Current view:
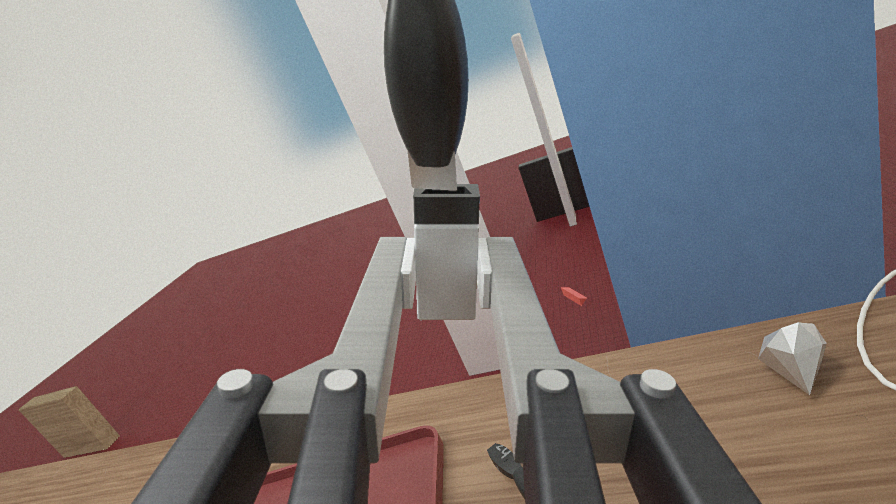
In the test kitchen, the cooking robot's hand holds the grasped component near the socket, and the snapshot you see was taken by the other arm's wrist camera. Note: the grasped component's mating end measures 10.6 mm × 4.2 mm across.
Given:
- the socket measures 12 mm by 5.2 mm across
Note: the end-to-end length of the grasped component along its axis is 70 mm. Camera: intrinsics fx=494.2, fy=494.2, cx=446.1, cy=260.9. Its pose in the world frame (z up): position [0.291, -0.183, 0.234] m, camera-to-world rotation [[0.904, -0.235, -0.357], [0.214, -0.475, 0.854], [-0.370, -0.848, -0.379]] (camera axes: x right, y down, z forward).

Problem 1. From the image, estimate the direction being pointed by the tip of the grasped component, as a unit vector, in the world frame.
[-0.33, 0.08, -0.94]
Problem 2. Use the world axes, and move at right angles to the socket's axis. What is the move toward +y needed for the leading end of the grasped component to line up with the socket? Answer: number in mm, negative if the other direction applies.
4.4
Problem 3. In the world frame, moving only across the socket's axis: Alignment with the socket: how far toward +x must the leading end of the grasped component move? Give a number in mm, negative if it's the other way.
1.2
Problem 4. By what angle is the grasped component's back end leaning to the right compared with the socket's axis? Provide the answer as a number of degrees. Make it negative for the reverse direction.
-4
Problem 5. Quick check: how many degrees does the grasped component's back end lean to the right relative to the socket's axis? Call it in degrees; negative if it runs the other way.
-4
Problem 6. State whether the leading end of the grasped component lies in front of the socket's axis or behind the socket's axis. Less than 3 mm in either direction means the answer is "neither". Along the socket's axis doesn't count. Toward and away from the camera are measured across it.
In front
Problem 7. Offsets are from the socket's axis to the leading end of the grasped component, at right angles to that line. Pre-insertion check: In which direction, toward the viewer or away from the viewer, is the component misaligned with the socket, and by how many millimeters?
Toward the viewer, 4.0 mm
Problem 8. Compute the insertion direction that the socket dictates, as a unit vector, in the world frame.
[-0.38, 0.00, -0.93]
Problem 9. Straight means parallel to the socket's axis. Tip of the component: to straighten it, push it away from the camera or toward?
Toward
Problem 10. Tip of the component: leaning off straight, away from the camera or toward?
Away
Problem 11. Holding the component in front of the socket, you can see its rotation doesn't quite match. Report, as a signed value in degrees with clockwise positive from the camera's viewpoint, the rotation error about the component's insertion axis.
+16 degrees
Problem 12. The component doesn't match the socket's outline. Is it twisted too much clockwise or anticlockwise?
clockwise
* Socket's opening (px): (446, 190)
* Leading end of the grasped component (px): (436, 185)
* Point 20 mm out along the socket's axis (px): (446, 102)
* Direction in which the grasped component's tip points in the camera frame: [0.07, 0.84, 0.54]
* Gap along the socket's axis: 2.6 mm
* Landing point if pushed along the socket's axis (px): (437, 196)
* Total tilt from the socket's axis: 5°
